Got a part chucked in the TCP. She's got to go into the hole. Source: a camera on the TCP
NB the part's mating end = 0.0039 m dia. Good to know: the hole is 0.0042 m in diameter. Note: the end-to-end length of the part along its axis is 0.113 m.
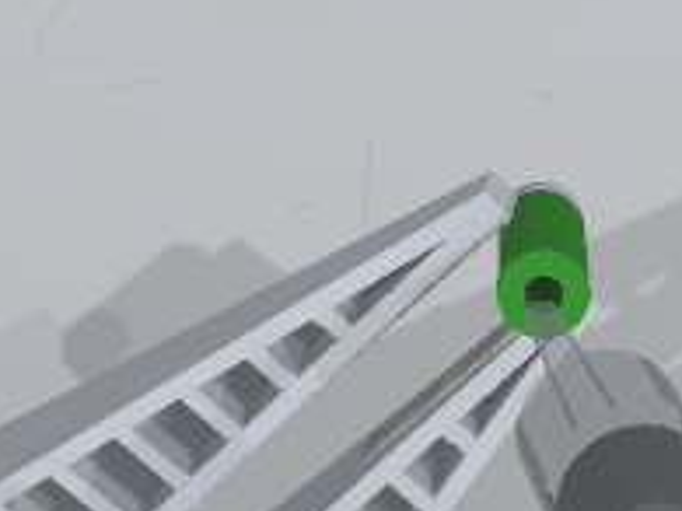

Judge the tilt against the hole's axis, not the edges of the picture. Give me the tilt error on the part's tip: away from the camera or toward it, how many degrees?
Toward the camera, 3°
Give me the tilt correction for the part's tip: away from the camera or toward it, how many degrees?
Away from the camera, 3°
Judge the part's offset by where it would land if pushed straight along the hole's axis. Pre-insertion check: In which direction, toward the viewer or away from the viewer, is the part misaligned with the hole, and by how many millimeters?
Toward the viewer, 7.7 mm
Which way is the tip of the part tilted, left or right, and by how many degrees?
Left, 11 degrees
